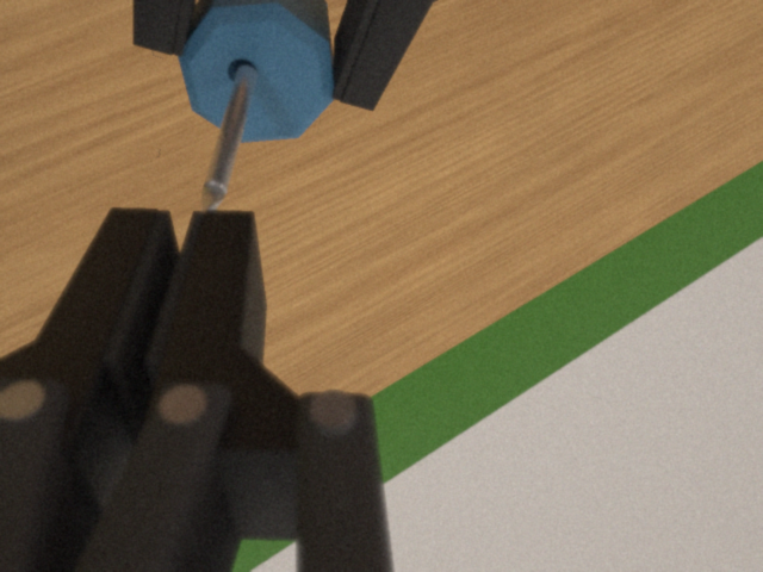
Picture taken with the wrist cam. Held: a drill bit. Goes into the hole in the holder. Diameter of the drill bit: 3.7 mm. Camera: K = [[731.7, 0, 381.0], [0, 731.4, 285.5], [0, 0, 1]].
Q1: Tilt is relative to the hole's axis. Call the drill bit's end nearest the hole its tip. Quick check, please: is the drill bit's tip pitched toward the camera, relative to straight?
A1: Yes

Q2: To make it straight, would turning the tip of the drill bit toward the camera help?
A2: No

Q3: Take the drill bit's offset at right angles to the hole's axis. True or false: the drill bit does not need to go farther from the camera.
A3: False

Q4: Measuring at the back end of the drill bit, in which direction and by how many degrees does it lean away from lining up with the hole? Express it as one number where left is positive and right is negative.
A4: +6°

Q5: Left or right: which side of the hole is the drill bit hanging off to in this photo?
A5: right
